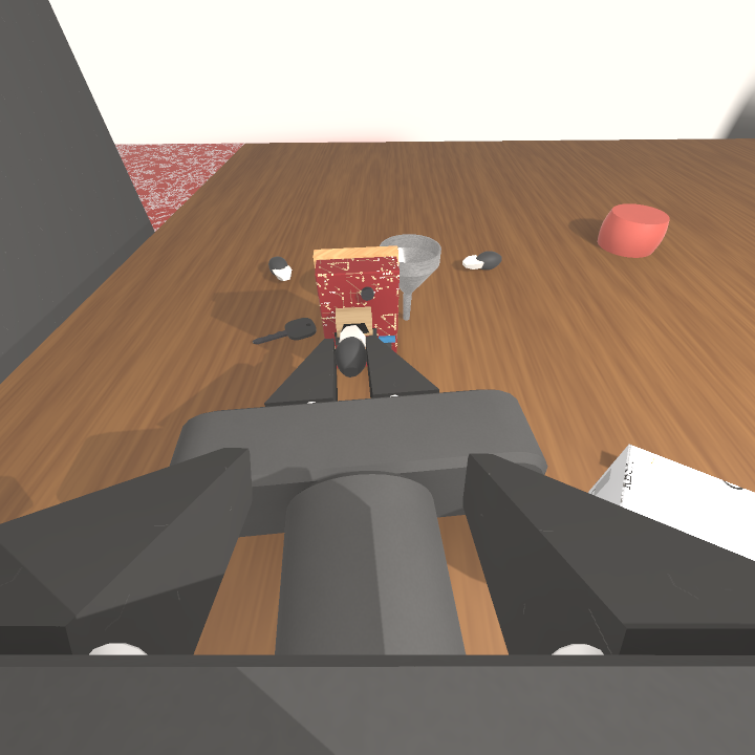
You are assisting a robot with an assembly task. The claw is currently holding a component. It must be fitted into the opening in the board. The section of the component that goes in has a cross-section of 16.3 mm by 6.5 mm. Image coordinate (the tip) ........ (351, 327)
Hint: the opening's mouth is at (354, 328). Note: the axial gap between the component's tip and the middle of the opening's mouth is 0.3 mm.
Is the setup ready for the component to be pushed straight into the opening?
No. Twist the component 9.8 deg clockwise, as seen from its tail end. Move the component 2 mm right and 1 mm away from the camera. Then slide it straight in.
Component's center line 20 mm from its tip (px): (351, 350)
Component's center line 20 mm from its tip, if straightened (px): (352, 350)
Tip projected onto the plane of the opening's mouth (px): (351, 327)
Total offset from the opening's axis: 2 mm
